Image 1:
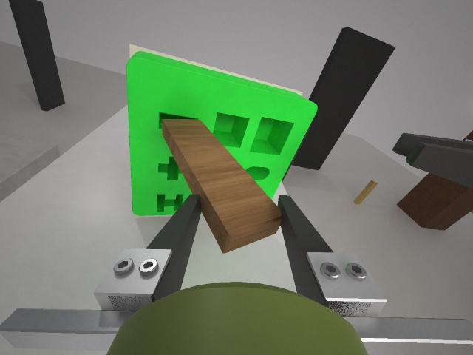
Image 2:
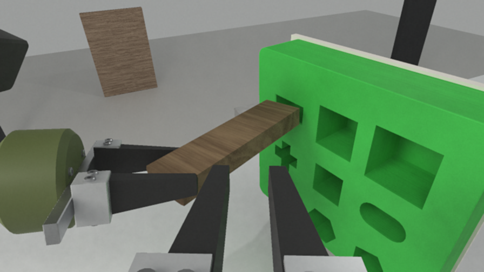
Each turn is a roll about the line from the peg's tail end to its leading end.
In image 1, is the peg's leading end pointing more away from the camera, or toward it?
away
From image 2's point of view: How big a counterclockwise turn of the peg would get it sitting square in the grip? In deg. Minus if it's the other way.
+14
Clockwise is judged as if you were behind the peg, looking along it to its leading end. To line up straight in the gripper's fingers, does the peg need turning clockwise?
no
